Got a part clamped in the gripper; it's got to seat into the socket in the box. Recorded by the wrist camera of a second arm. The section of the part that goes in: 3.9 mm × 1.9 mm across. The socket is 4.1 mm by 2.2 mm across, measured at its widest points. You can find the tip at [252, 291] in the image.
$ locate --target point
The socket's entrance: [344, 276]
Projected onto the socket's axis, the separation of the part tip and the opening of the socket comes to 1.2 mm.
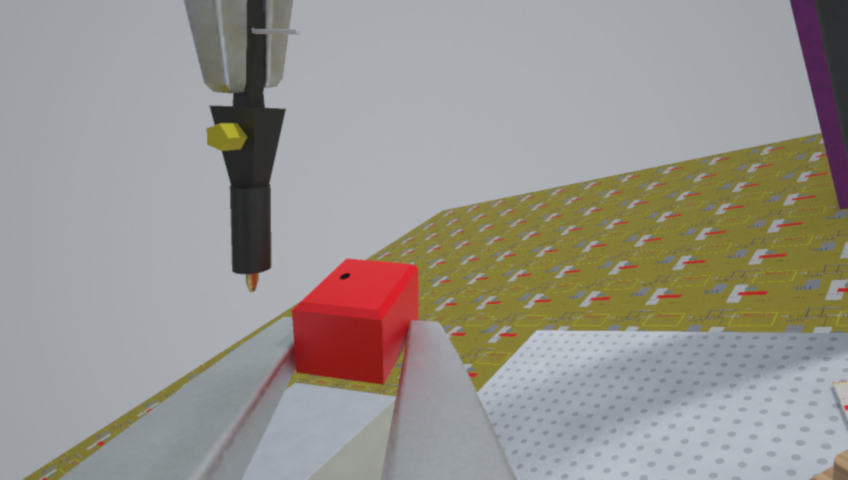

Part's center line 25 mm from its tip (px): [250, 170]
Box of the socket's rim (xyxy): [339, 273, 350, 279]
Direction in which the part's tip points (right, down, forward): [-0.05, 0.98, 0.22]
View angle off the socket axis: 68°
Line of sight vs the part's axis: 72°
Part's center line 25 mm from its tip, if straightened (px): [240, 172]
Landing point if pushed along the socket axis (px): [253, 296]
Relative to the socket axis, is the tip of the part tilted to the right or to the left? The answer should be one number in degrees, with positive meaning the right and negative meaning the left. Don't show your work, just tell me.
-4
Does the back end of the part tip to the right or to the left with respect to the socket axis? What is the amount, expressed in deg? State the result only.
4° right
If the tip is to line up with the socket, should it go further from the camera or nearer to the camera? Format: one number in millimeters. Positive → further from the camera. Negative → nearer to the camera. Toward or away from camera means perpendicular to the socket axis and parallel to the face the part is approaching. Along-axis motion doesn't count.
7.0
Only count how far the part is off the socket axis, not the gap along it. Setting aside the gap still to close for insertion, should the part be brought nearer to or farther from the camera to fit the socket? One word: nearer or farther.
farther
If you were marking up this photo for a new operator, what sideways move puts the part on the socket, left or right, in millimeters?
Right, 19.8 mm
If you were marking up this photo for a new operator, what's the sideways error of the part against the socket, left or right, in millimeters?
Left, 19.8 mm
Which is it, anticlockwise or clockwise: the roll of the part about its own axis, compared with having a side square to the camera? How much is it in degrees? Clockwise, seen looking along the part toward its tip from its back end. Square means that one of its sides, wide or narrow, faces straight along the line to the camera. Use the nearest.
32° clockwise
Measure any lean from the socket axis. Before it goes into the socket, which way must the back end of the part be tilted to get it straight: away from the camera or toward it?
The back end must be tilted 5° toward the camera.
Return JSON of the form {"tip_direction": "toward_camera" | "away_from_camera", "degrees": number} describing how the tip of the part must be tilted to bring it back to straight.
{"tip_direction": "away_from_camera", "degrees": 5}
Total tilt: 6°
